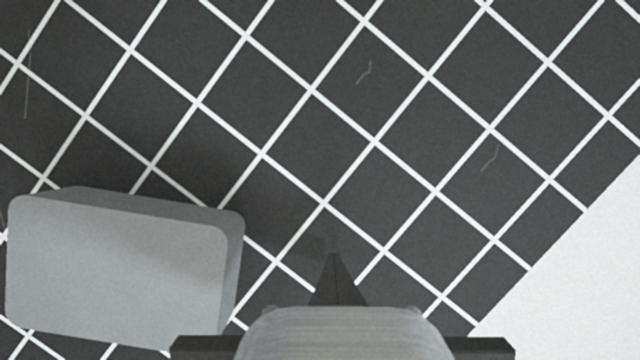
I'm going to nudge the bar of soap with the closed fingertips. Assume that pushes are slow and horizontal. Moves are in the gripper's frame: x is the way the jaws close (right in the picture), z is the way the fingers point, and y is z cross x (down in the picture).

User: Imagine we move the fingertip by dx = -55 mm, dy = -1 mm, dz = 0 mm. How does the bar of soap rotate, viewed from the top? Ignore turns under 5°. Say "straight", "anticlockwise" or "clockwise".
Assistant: straight

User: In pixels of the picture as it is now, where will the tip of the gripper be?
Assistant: (214, 261)

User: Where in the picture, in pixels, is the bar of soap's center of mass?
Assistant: (134, 265)

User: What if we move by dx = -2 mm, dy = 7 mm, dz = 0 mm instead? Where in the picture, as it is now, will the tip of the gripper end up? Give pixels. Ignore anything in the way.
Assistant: (328, 277)

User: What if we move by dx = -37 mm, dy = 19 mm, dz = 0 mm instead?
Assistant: (256, 301)

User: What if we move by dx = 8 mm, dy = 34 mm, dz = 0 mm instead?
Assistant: (349, 331)

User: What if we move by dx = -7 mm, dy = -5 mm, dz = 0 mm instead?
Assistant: (317, 252)
